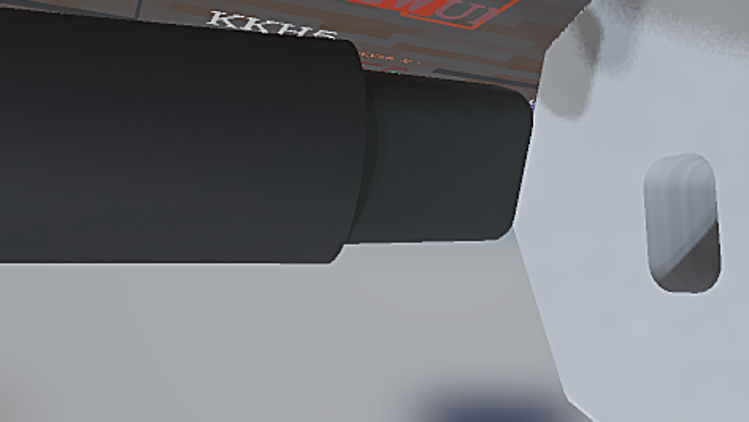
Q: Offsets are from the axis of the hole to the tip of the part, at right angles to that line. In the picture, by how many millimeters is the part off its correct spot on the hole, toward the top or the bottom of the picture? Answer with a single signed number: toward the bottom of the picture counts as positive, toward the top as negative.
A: -5 mm

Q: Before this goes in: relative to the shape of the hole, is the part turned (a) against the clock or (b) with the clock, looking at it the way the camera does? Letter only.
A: b
